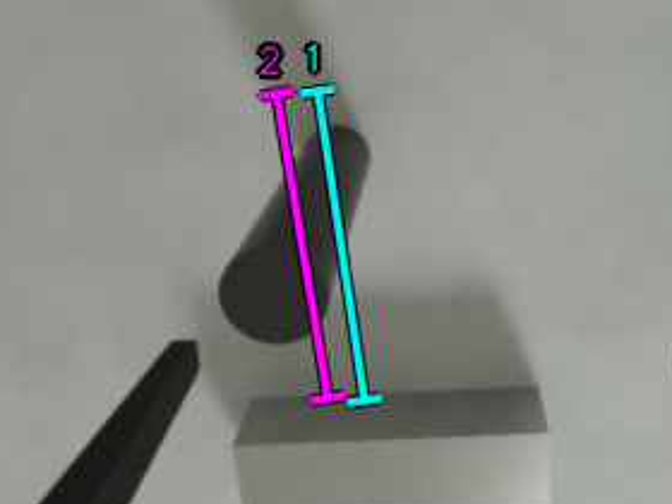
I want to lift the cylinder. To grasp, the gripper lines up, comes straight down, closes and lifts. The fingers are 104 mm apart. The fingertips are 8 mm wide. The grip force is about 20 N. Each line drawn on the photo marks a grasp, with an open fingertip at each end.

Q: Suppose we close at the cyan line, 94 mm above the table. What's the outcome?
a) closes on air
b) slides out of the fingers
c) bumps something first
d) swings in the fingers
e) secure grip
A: b
